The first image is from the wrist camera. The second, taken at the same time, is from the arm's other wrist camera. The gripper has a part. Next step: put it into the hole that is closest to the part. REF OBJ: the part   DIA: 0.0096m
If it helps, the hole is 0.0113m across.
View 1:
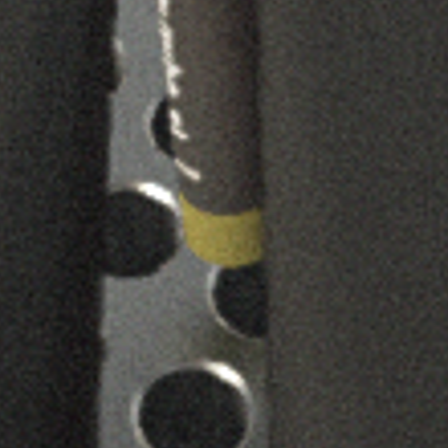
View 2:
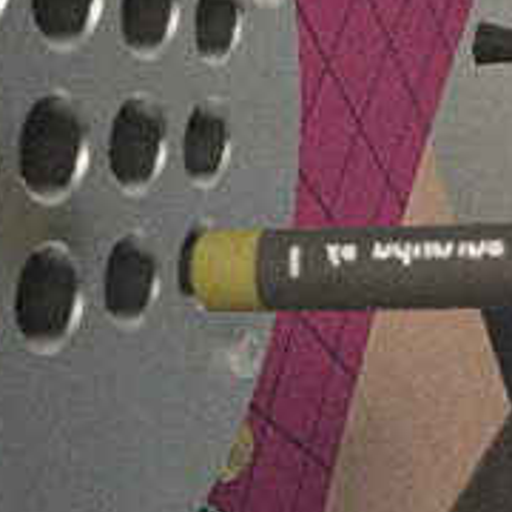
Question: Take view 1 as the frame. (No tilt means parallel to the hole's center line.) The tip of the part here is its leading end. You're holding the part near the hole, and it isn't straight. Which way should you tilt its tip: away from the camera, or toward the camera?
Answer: away
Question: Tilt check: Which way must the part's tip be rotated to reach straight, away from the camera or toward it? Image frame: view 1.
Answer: The tip must be rotated 11.3° away from the camera.
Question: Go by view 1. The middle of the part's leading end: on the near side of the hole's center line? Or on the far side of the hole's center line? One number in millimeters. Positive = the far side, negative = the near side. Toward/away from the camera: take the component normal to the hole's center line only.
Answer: 0.2
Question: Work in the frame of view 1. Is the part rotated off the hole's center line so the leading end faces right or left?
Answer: right
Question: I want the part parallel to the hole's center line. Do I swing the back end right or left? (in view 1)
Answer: right
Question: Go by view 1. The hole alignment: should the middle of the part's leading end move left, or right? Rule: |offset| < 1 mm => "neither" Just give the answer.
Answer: right
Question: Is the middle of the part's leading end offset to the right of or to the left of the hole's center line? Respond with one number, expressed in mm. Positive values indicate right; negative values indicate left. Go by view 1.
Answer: -3.2
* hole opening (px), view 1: (265, 290)
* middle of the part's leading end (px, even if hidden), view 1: (233, 236)
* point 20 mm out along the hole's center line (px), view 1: (265, 197)
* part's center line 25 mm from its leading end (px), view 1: (216, 59)
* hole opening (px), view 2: (133, 279)
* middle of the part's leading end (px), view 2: (203, 270)
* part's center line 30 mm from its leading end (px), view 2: (442, 267)
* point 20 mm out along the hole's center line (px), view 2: (266, 305)
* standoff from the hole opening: 11.6 mm
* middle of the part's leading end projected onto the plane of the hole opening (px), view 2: (128, 256)
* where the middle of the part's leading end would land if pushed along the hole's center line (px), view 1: (234, 288)
